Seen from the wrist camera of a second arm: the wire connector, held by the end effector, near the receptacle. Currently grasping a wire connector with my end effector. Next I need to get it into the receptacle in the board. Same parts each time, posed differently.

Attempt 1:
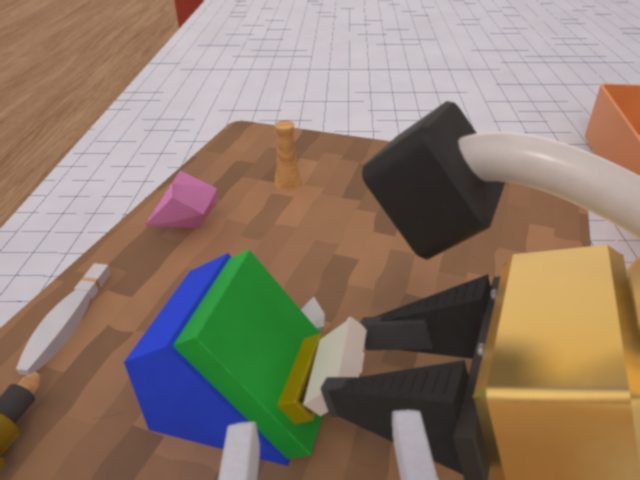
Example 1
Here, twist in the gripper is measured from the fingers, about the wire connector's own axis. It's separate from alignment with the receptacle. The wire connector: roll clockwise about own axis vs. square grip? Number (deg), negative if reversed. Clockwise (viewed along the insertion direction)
-16.4
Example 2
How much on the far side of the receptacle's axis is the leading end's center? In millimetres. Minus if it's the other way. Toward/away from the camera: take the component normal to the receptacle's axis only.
-3.8
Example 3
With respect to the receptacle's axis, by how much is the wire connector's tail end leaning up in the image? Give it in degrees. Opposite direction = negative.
12.9
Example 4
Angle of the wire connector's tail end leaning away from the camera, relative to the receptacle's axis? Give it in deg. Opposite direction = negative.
-7.7
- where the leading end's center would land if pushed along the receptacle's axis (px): [312, 378]
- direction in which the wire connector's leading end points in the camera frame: [-0.62, 0.54, 0.57]
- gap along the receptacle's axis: 4.0 mm

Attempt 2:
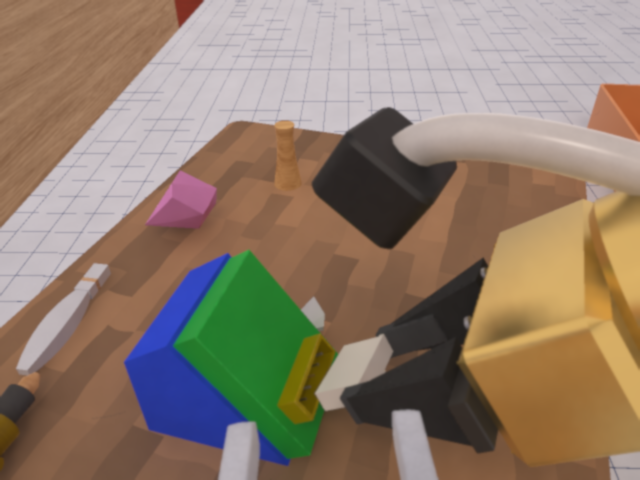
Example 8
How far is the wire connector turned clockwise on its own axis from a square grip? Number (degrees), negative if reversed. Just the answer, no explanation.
0.0
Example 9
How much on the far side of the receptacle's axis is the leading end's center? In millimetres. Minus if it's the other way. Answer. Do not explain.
5.3
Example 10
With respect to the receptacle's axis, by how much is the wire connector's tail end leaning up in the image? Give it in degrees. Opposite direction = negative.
-1.1
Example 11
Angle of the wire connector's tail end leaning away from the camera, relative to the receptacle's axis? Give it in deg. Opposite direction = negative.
1.8
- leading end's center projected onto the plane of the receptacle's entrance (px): [325, 378]
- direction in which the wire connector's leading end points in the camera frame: [-0.80, 0.32, 0.51]
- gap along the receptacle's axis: 4.7 mm
